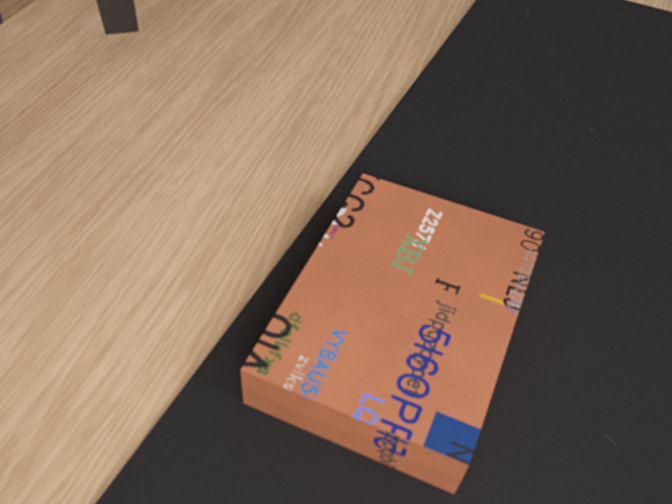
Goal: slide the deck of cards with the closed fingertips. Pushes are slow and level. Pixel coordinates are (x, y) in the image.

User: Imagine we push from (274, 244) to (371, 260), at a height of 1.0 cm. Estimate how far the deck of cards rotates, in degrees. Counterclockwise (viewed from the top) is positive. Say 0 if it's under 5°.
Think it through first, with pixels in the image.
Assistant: In the image, it goes mostly right.
The center of mass is at (402, 312).
The push's line passes above the center of mass.
Pushing right, above the center of mass, turns it clockwise.
Answer: -17
